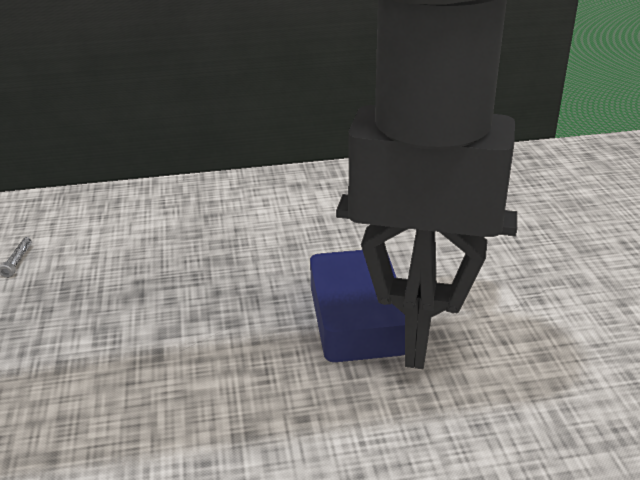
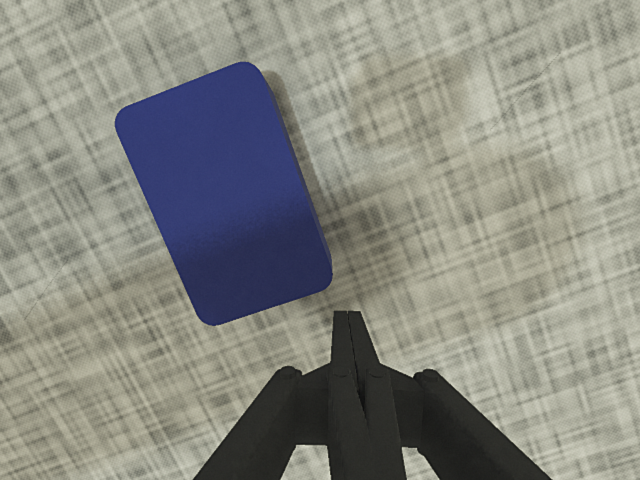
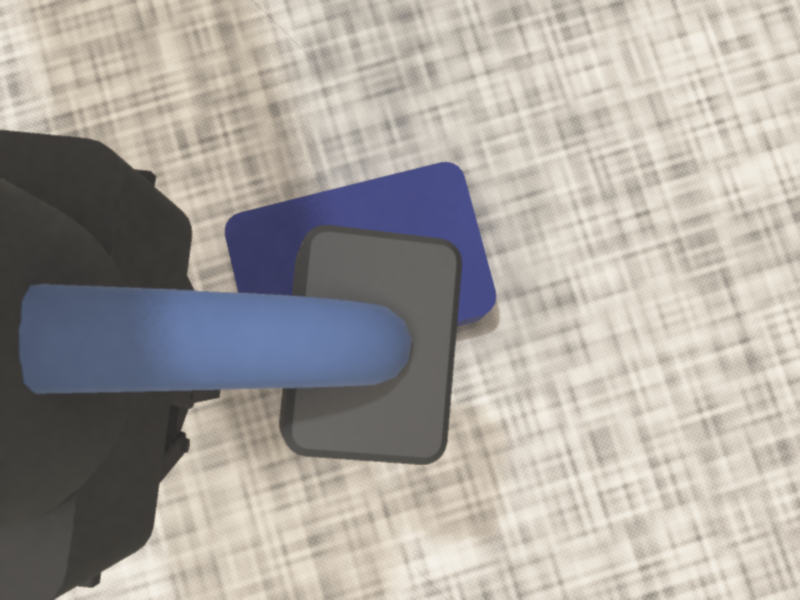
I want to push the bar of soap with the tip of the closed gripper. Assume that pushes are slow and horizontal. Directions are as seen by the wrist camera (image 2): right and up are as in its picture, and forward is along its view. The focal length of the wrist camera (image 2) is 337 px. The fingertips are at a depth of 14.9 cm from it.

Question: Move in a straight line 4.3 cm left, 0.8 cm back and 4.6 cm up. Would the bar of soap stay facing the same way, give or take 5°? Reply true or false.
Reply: true

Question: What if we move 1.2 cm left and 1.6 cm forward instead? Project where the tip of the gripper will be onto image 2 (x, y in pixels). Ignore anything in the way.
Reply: (318, 321)

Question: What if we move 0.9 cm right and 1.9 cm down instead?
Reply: (365, 371)

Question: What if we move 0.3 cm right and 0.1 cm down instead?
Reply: (354, 332)

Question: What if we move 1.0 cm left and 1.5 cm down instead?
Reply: (324, 364)

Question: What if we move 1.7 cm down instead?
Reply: (346, 368)

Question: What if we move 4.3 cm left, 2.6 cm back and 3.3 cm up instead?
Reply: (235, 259)
